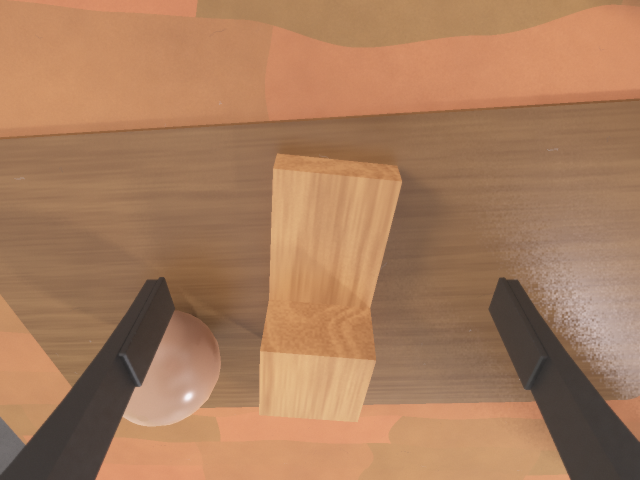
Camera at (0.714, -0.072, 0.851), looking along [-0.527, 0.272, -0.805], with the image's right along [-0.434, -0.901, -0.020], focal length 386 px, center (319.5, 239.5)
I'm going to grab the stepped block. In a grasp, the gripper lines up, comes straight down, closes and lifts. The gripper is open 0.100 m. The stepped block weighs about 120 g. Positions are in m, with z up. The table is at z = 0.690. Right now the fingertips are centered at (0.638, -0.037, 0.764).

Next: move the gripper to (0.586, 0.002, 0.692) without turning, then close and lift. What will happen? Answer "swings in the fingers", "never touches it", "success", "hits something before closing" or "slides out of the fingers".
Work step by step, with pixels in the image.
Open fingertips: (216, 284) and (396, 284)
Their height above the table: 0.002 m
Way in: clear.
The fingers overlap it by 0.046 m from their tips.
Width at the pads: 0.054 m
Once gripped, the pads press on it head-on.
Weight: about 120 g
Center of mass: (318, 319), 0.008 m horizontally from the middle of where it's gripped
The pads can hold that.
Answer: success

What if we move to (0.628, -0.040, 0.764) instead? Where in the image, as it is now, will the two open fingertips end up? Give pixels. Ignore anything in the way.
(197, 309) and (508, 310)

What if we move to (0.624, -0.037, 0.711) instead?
(228, 229) and (456, 228)
